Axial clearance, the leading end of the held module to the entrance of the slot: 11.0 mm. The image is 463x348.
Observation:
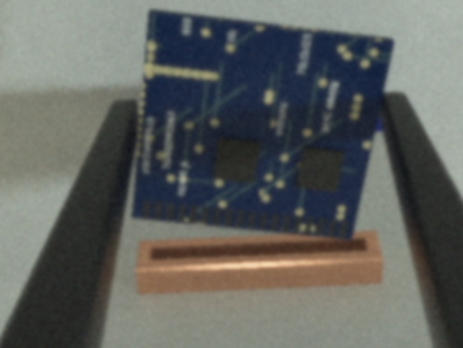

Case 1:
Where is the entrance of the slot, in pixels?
(258, 249)
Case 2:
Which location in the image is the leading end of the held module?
(242, 227)
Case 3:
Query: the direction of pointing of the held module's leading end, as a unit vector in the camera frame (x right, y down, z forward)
[-0.14, 0.89, 0.44]
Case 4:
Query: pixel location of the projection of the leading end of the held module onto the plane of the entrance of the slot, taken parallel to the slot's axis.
(244, 275)
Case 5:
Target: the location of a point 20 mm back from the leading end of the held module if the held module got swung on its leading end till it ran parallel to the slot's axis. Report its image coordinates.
(238, 131)
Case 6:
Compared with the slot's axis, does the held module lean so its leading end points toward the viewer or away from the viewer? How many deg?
6° toward
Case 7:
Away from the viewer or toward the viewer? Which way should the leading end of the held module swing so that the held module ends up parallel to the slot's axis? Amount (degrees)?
6° away
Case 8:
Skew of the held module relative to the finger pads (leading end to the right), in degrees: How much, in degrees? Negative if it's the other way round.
-9
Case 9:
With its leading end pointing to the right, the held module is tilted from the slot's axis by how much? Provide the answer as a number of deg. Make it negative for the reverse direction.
-9
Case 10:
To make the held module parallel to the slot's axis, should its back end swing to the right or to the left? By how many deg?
9° left
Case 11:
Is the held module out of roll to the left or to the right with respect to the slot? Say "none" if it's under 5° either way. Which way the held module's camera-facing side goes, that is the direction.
none
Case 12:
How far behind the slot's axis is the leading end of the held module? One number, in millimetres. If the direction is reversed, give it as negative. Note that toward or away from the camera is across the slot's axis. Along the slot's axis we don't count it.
-7.1
